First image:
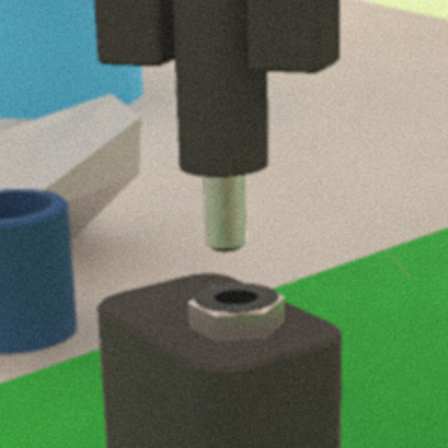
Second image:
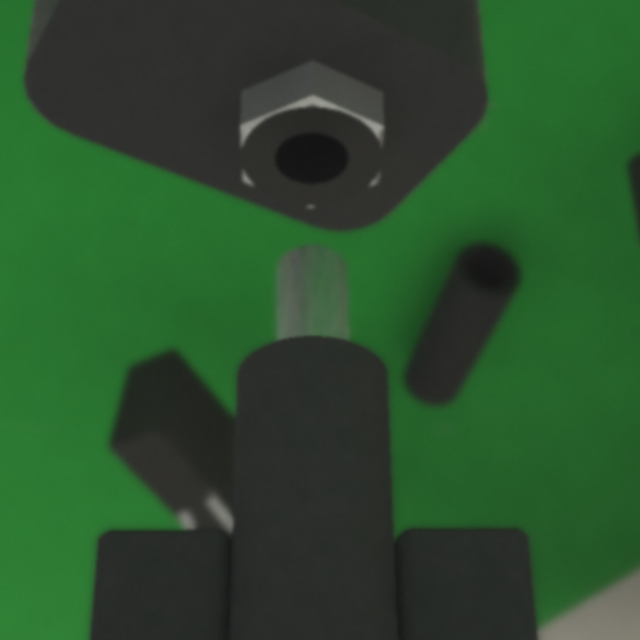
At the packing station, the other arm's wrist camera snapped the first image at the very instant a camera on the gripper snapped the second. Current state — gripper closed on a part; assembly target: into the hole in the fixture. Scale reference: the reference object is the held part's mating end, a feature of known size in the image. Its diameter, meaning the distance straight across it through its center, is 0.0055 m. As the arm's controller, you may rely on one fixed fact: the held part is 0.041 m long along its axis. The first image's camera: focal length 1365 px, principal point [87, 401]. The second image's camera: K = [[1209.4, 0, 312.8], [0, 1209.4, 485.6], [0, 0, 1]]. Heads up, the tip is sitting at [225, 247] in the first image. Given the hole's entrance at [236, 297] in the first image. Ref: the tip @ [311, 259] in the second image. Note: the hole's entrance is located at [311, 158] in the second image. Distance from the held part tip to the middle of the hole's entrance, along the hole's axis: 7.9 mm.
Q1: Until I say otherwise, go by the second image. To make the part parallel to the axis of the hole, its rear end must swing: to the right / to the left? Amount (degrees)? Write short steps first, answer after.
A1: Tip at [311, 259]
30 mm back along its center line: [313, 616]
If it were straight, that would be at [313, 616]
The difference has a component of 0.0 px to the right
At about 14.72 px/mm, that's 0.0 / 14.72 = 0.0 mm
Its rear end leans asin(0.0 / 30) = 0° that way
Final answer: 0°

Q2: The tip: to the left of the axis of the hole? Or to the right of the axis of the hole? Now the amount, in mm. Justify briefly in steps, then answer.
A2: Tip at [311, 259], hole at [311, 158]
Gap along the axis ≈ 7.9 mm
Pushed straight in, it lands at [311, 182]
Its miss has a component of 0.3 px to the left
Scale that way ≈ 12.33 px/mm
Offset = 0.3 / 12.33 = 0.0 mm
Final answer: 0.0 mm

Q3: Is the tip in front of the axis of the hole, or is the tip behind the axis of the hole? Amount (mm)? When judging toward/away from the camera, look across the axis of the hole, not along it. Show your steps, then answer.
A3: The second image: tip at [311, 259], hole at [311, 158]
The first image: tip at [225, 247], hole at [236, 297]
Let g be the gap along the axis, d the offset away from the second image's camera, and s the offset to the right in the second image
s ≈ 0.0 mm
In the second image it looks 7.7 mm out along the axis: 0.74 g + 0.67 d = 7.7
In the first image it looks 6.5 mm out along the axis: 0.94 g - 0.32 d - 0.15 s = 6.5
Solving: g = 7.9 mm, d = 2.8 mm
Final answer: 2.8 mm behind
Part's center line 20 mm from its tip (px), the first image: [222, 94]
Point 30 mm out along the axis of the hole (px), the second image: [313, 493]
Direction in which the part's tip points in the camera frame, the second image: [0.00, -0.89, 0.45]
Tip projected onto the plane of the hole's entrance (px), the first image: [227, 304]

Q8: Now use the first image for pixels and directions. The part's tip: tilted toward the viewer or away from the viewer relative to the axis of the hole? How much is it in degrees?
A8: 0°
